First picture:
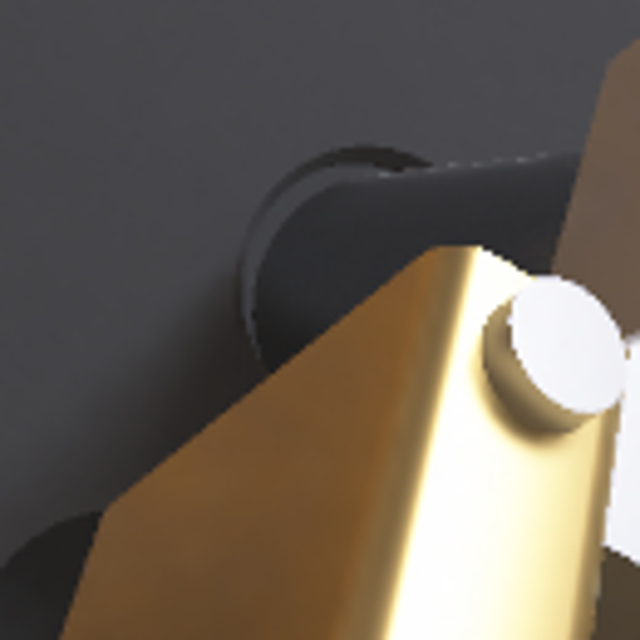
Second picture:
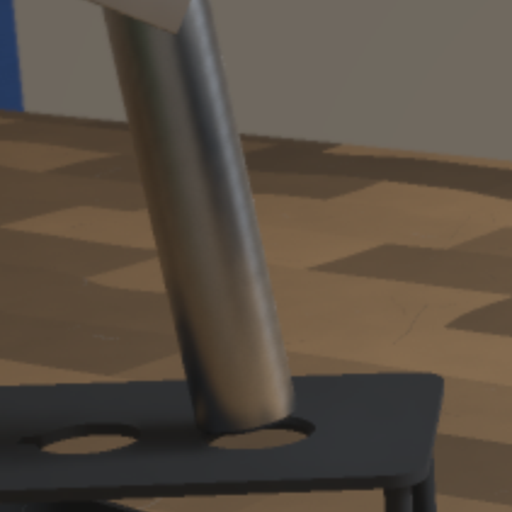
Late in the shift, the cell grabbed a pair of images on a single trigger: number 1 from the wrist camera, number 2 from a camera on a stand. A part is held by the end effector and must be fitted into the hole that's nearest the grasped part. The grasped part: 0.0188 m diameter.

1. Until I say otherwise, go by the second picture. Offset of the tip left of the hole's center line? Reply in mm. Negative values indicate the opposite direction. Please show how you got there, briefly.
Tip at [248, 421], hole at [258, 431]
Gap along the axis ≈ 2.3 mm
Pushed straight in, it lands at [249, 432]
Its miss has a component of 8.8 px left
Scale that way ≈ 5.44 px/mm
Offset = 8.8 / 5.44 = 1.6 mm
Answer: +1.6

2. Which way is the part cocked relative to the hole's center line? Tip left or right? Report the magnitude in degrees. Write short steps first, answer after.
Tip at [248, 421]
50 mm back along its center line: [191, 163]
If it were straight, that would be at [228, 160]
The difference has a component of 37.0 px left
At about 5.64 px/mm, that's 37.0 / 5.64 = 6.6 mm
Its tail end leans asin(6.6 / 50) = 8° that way, so its tip points right
Answer: 8 deg right
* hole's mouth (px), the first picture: [369, 286]
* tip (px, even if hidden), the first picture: [372, 303]
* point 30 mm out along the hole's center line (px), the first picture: [559, 239]
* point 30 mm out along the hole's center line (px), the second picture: [246, 278]
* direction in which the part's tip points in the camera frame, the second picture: [0.14, 0.95, 0.27]
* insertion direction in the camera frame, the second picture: [0.01, 0.96, 0.27]
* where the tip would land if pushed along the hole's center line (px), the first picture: [359, 306]
